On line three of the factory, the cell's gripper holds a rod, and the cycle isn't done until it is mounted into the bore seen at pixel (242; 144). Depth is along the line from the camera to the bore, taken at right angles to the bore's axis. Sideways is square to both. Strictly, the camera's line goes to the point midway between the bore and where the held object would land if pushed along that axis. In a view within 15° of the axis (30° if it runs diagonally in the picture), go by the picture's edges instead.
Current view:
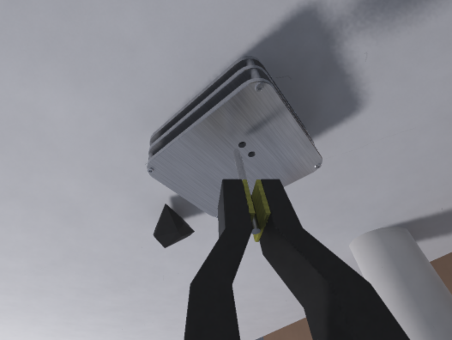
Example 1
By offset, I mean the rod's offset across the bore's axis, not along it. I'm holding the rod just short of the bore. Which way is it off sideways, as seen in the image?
Left.
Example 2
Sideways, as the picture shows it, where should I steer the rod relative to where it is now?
Further right
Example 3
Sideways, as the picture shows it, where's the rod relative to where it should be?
Too far left
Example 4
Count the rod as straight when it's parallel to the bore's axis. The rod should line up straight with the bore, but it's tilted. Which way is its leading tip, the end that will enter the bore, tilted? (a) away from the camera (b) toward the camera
a
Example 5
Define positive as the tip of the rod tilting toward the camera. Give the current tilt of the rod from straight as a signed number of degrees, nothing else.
-2.7
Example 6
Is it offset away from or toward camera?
Toward
